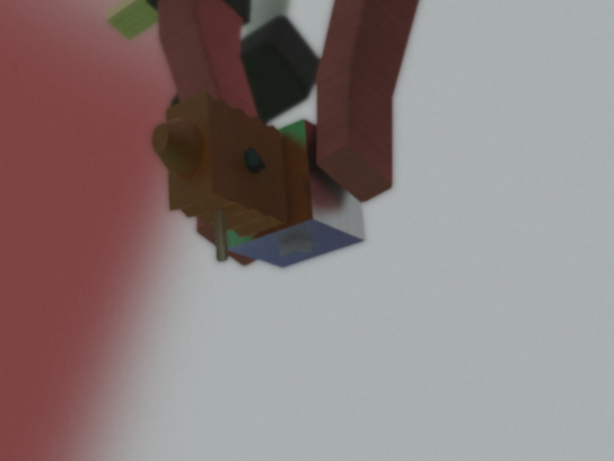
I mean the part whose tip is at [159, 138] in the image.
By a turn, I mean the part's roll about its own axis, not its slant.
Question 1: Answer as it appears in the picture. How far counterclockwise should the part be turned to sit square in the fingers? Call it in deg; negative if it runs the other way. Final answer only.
8.9
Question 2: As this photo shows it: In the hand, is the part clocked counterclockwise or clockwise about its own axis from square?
clockwise
